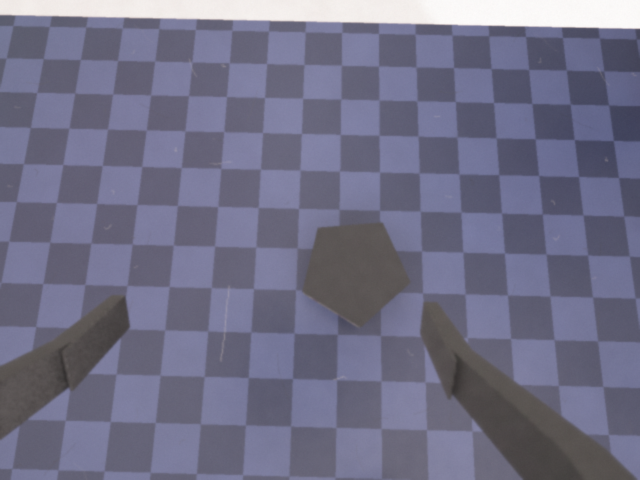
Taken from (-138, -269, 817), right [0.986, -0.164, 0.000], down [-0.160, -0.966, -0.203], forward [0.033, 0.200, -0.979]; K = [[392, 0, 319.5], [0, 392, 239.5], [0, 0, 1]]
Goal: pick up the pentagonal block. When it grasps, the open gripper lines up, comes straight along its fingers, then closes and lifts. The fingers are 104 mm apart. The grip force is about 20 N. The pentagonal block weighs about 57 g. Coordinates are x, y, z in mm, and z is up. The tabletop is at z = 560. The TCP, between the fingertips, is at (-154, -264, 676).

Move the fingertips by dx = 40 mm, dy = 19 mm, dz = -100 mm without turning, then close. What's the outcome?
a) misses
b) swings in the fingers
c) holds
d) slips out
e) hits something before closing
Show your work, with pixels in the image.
Open fingertips: (268, 274) and (437, 277)
Their height above the table: 16 mm
Way in: clear.
The fingers overlap it by 11 mm from their tips.
Width at the pads: 64 mm
Once gripped, the pads press on it head-on.
Weight: about 57 g
Center of mass: (353, 271)
The pads can hold that.
Answer: c

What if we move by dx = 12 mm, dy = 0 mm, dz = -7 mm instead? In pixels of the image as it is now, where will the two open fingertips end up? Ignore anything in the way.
(168, 306) and (447, 312)

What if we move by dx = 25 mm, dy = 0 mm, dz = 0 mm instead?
(197, 299) and (488, 306)

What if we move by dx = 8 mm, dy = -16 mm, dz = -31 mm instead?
(183, 347) and (428, 352)
